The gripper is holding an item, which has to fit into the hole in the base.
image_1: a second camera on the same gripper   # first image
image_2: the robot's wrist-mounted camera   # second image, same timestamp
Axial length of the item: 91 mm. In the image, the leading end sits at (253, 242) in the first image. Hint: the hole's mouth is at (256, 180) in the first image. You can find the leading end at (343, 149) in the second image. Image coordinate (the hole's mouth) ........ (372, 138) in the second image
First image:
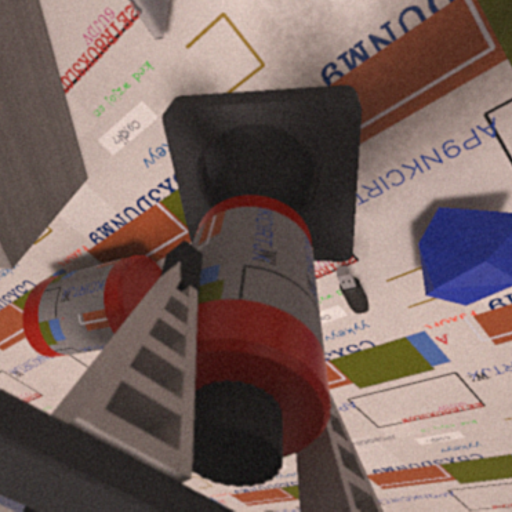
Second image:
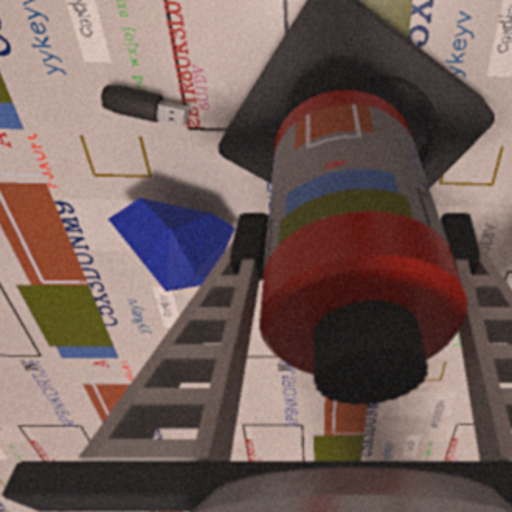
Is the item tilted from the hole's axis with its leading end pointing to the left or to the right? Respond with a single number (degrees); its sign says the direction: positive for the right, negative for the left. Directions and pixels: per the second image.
-3

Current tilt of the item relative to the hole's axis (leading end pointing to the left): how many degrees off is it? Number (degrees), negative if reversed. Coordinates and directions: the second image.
+3

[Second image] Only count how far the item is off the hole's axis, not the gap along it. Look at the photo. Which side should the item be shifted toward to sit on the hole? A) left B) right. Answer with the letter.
B

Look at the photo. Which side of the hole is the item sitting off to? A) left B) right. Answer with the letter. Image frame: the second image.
A

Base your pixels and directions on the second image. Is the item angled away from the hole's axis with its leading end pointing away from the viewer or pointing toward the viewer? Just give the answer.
toward

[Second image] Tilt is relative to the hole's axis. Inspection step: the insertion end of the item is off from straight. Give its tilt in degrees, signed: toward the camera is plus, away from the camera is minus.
6°

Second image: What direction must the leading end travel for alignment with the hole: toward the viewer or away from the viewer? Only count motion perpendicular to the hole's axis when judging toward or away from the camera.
away

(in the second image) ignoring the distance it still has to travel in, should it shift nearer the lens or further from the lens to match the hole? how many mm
further from the lens, 11 mm
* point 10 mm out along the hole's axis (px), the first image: (254, 191)
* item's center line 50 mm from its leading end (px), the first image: (244, 328)
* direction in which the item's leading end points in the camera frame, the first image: [0.11, -0.44, 0.89]
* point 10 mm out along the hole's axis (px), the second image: (373, 148)
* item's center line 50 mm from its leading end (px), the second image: (355, 244)
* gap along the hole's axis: 28 mm
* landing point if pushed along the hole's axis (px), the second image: (343, 118)
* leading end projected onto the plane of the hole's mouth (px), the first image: (258, 206)

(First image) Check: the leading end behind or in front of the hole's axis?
behind

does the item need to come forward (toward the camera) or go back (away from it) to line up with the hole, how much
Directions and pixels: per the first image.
forward, 16 mm
